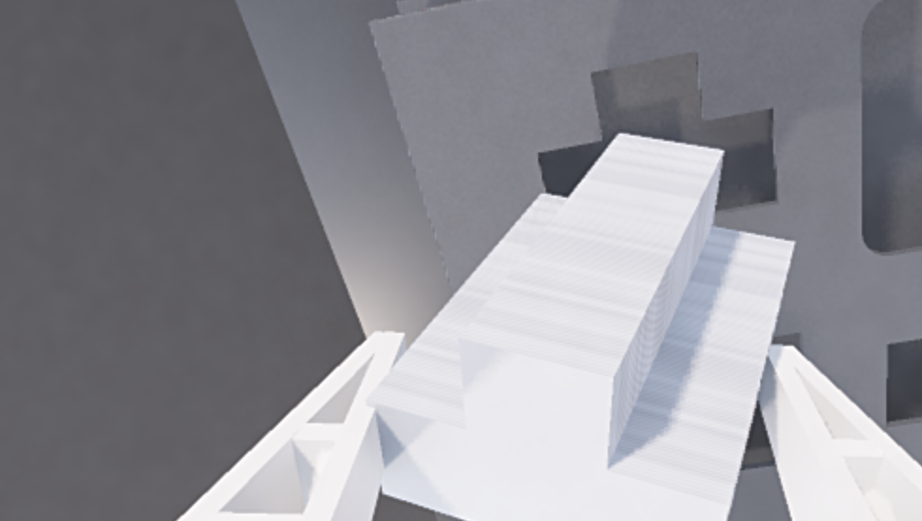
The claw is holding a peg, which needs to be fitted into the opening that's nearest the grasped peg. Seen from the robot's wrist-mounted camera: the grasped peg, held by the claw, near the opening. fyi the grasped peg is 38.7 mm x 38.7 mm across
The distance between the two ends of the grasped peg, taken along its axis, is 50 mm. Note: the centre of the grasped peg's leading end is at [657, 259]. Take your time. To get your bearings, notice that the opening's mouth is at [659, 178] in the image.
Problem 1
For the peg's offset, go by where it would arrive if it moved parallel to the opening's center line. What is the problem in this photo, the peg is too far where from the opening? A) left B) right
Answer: A

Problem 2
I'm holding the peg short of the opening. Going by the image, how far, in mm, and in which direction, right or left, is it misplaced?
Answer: 4 mm, left

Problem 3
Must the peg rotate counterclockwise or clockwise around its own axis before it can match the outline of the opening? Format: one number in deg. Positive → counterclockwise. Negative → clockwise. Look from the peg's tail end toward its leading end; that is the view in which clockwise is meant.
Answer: 14

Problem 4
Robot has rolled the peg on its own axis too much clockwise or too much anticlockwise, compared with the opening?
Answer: clockwise

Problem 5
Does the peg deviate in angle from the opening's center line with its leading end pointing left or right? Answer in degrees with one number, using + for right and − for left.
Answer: 21

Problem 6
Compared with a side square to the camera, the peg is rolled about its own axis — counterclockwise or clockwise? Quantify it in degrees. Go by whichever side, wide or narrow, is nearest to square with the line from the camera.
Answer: Counterclockwise, 18 degrees

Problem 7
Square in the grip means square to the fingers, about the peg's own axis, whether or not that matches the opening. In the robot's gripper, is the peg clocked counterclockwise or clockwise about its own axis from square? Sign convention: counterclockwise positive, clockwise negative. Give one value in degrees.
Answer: 1

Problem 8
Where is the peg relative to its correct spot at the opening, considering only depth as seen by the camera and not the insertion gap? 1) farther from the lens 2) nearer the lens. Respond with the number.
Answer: 1

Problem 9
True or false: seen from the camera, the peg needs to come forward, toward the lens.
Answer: True

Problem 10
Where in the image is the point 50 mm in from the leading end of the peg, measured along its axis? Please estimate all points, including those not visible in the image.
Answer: [535, 497]

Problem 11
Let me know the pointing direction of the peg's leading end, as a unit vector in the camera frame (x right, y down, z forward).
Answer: [0.35, -0.56, 0.75]

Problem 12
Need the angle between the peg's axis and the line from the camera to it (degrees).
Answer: 34 degrees

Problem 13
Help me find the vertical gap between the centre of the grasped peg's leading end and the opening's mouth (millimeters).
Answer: 25 mm

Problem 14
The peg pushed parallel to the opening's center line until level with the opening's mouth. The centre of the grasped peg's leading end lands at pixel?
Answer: [644, 199]
